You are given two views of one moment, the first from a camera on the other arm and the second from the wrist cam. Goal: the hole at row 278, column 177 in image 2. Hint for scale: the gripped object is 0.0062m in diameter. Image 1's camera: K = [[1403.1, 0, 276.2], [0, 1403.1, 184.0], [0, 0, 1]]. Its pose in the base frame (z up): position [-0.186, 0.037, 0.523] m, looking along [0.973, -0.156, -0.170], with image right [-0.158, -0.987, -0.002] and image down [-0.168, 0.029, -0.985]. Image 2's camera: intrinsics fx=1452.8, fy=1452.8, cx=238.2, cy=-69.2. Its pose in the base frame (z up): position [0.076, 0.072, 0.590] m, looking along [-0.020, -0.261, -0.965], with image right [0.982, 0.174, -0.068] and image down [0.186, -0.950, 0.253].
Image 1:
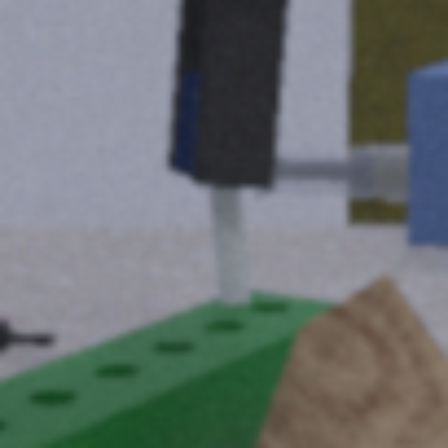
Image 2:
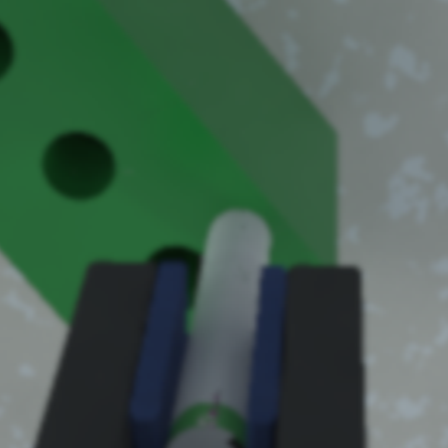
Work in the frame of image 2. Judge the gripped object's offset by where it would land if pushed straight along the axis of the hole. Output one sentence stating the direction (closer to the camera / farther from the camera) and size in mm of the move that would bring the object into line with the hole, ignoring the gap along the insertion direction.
Move it 6.0 mm farther from the camera.
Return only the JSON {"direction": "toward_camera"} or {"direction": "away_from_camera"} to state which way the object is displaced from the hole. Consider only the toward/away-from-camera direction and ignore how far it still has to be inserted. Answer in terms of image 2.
{"direction": "toward_camera"}
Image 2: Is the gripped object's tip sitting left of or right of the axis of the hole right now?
right
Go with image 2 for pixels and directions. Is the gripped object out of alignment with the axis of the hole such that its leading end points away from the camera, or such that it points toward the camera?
away
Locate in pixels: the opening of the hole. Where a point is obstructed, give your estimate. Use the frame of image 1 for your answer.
(269, 307)
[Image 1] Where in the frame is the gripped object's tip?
(235, 299)
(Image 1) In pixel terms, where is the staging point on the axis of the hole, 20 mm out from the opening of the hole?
(269, 205)
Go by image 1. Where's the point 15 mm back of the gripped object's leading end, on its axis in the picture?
(228, 225)
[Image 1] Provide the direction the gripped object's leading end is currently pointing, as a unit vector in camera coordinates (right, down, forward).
[0.09, 0.98, 0.18]
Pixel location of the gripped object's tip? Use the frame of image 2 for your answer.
(239, 239)
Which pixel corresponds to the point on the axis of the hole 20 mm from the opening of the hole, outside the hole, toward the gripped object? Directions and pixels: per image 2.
(153, 384)
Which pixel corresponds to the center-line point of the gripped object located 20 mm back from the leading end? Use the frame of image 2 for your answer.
(227, 323)
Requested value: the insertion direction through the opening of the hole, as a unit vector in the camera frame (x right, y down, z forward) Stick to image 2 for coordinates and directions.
[0.07, -0.25, 0.97]
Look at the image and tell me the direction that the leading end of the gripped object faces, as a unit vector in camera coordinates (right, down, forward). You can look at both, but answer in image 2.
[0.05, -0.17, 0.98]
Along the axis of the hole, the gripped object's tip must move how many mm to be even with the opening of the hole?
0.4 mm
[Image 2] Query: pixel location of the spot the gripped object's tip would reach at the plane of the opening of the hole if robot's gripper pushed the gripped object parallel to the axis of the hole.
(239, 237)
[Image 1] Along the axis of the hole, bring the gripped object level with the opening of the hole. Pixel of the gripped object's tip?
(235, 301)
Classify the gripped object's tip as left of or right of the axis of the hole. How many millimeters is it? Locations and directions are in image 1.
left, 6.7 mm
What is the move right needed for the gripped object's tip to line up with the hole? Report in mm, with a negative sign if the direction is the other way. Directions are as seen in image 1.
+6.7
